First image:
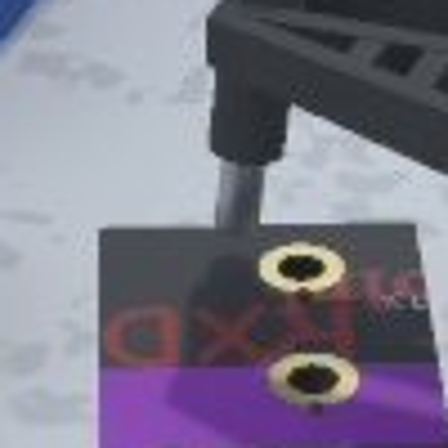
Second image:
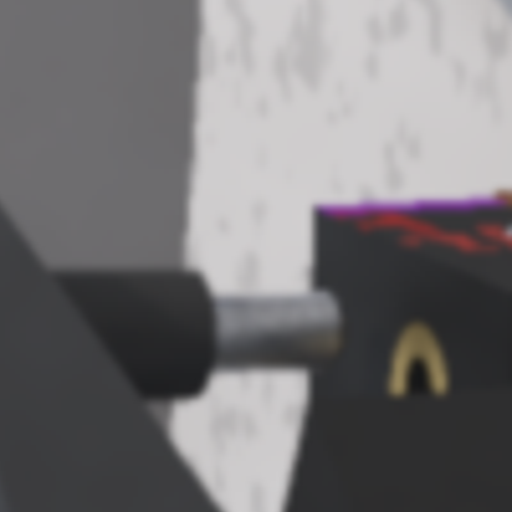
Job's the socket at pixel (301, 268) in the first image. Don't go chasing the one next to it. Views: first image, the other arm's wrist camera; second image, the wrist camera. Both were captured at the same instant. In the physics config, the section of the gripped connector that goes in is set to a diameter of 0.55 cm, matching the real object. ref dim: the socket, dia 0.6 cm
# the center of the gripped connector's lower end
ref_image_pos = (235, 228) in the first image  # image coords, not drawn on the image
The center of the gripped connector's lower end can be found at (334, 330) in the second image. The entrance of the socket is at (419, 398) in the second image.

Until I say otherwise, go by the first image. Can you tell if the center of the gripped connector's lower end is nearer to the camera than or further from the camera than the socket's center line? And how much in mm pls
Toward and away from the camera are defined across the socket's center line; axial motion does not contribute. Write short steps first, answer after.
The first image: leading end at (235, 228), socket at (301, 268)
The second image: leading end at (334, 330), socket at (419, 398)
Let g be the gap along the axis, d the offset away from the first image's camera, and s the offset to the right in the first image
s ≈ -7.9 mm
In the first image it looks 4.6 mm out along the axis: 0.84 g + 0.55 d + 0.01 s = 4.6
In the second image it looks -5.2 mm across the axis (down is positive): -0.95 d + 0.31 s = -5.2
Solving: g = 3.7 mm, d = 2.9 mm
=> 2.9 mm further

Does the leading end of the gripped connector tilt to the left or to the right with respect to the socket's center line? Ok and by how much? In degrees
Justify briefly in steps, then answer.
Leading end at (235, 228)
10 mm back along its center line: (244, 155)
If it were straight, that would be at (235, 156)
The difference has a component of 9.0 px to the right
At about 8.46 px/mm, that's 9.0 / 8.46 = 1.1 mm
Its rear end leans asin(1.1 / 10) = 6° that way, so its leading end points to the left
=> 6° left

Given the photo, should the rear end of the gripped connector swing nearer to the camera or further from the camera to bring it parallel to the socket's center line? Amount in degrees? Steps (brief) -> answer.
Leading end at (235, 228)
10 mm back along its center line: (244, 155)
If it were straight, that would be at (235, 156)
The difference has a component of 2.4 px further from the camera
At about 4.37 px/mm, that's 2.4 / 4.37 = 0.5 mm
Its rear end leans asin(0.5 / 10) = 3° that way, so its leading end points nearer to the camera
=> 3° nearer

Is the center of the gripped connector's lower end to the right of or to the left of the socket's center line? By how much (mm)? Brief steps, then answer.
Leading end at (235, 228), socket at (301, 268)
Gap along the axis ≈ 3.7 mm
Pushed straight in, it lands at (235, 254)
Its miss has a component of 66.1 px to the left
Scale that way ≈ 8.31 px/mm
Offset = 66.1 / 8.31 = 8.0 mm
=> 8.0 mm left

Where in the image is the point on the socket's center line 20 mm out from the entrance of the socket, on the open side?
(304, 124)

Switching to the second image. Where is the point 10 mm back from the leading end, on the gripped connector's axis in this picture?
(205, 334)

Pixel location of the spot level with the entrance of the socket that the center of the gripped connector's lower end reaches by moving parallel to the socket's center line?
(382, 328)
